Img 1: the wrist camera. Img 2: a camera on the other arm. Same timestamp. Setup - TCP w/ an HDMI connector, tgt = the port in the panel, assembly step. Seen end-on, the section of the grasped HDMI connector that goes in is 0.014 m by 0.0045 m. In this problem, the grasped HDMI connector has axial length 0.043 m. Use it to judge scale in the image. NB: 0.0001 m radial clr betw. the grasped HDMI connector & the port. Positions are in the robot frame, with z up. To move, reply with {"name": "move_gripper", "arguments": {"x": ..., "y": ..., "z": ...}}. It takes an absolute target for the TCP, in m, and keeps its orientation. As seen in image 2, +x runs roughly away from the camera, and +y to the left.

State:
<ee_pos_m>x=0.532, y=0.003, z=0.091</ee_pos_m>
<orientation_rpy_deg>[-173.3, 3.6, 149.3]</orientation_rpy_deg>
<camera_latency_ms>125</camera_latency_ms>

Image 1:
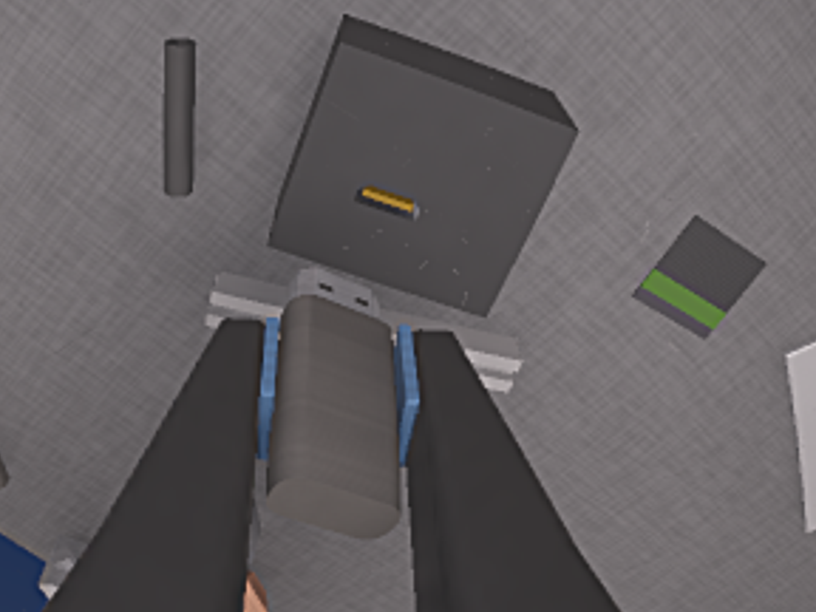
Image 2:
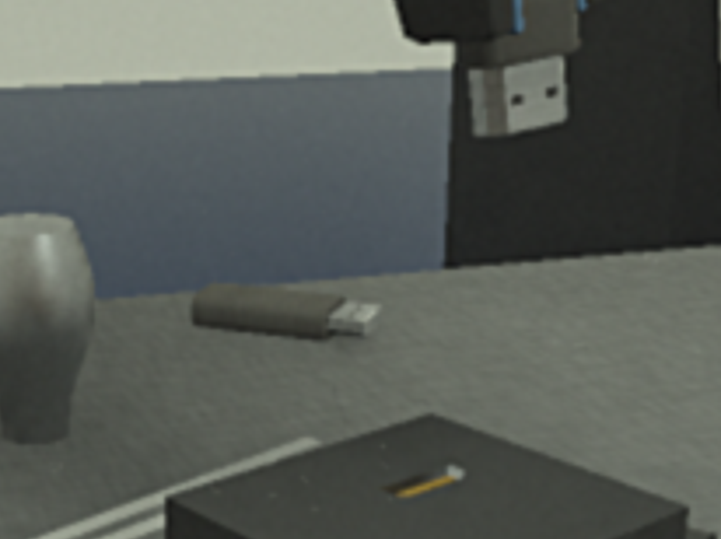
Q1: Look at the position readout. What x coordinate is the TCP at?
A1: 0.532

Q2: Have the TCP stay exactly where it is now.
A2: {"name": "move_gripper", "arguments": {"x": 0.532, "y": 0.003, "z": 0.091}}
